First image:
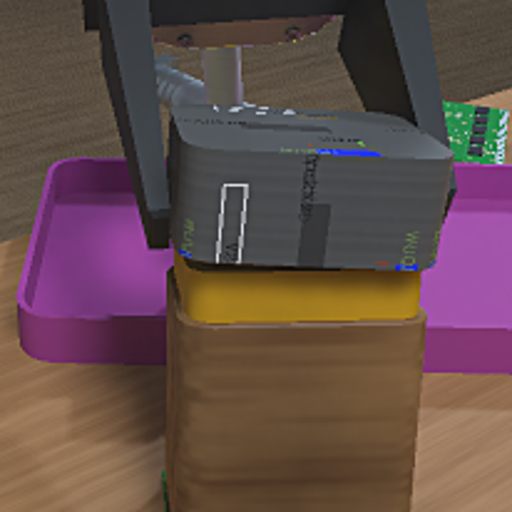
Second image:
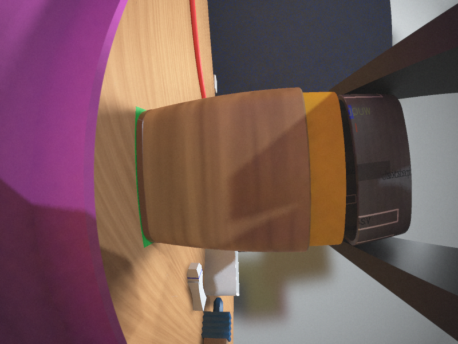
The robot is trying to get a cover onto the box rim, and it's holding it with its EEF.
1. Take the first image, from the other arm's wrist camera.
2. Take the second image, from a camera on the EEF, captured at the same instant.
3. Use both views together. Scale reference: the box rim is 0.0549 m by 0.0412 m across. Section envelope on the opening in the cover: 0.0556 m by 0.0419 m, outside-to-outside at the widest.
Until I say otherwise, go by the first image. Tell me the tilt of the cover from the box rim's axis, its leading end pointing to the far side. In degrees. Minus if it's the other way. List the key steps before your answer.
If it were straight, the cover would be seen about 73° from end-on
It's seen about 71° from end-on
Its back end leans 73 - 71 = 2° to the near side, so its leading end points to the far side
Answer: 2

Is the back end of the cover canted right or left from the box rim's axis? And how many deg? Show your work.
Leading end at (290, 231)
20 mm back along its center line: (300, 151)
If it were straight, that would be at (294, 150)
The difference has a component of 6.2 px right
At about 4.36 px/mm, that's 6.2 / 4.36 = 1.4 mm
Its back end leans asin(1.4 / 20) = 4° that way, so its leading end points left
Answer: 4 deg right

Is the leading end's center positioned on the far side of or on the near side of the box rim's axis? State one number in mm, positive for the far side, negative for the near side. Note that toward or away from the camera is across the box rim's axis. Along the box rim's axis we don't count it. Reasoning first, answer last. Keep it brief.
Leading end at (290, 231), box rim at (290, 242)
Gap along the axis ≈ 4.5 mm
Pushed straight on, it lands at (289, 249)
Its miss has a component of 7.1 px to the near side
Scale that way ≈ 1.26 px/mm
Offset = 7.1 / 1.26 = 5.6 mm
Answer: -5.6
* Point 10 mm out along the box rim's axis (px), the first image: (292, 203)
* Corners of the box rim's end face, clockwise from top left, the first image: (172, 220), (375, 217), (430, 268), (188, 273)
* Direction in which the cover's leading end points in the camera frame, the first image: [-0.05, 0.95, 0.31]
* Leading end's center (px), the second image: (337, 170)
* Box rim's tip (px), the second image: (330, 168)
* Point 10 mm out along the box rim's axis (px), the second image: (352, 167)
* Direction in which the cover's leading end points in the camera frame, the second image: [-0.97, 0.11, 0.22]
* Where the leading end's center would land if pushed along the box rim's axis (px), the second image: (327, 170)

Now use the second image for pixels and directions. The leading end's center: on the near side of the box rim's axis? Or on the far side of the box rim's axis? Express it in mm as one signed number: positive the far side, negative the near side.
5.5

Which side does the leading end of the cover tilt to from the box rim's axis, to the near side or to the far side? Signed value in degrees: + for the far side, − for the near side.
-3

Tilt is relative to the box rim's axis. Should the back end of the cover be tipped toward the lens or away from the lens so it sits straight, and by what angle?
Toward the lens, 3°
